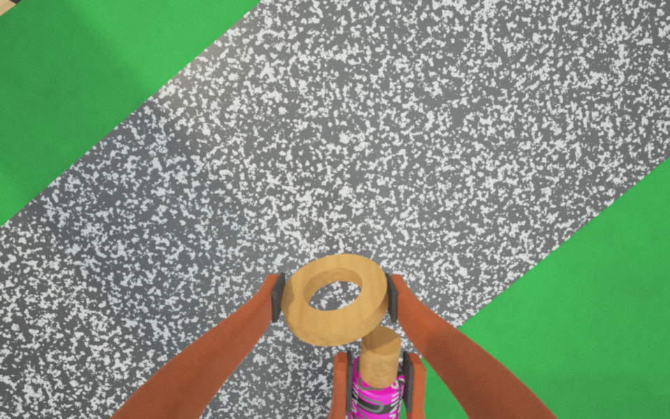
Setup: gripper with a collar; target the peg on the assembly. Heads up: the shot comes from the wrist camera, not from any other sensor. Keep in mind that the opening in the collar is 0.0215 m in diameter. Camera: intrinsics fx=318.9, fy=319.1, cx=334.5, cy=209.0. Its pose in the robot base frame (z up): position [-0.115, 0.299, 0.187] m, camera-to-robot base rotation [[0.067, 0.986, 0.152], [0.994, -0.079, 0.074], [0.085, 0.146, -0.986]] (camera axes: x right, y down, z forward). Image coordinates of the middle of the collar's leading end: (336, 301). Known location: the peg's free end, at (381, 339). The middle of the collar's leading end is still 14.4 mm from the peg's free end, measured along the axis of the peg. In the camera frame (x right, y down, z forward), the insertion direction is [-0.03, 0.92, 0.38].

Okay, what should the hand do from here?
Swing the collar's rear end 13° to the right and 8° further from the camera, pivoting on its leading end. Shift the collar 17.5 mm to the right. Then guide it straight on.

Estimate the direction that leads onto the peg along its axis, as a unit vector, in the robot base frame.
[0.97, -0.07, -0.24]

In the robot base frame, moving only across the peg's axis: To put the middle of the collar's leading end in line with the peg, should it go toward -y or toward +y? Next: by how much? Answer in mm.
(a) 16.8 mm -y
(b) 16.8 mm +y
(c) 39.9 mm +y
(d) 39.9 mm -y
b

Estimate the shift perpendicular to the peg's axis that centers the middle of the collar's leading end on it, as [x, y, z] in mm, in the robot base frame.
[2.4, 16.8, 4.6]

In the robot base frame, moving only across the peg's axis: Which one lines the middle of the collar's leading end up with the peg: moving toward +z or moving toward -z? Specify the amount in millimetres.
4.6 mm +z

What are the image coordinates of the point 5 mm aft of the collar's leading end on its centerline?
(333, 291)

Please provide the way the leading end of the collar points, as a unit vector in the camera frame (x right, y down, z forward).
[0.20, 0.86, 0.47]

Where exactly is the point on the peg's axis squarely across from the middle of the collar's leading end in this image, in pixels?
(384, 308)

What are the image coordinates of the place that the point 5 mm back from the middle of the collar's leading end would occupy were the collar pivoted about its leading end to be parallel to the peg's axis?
(337, 290)
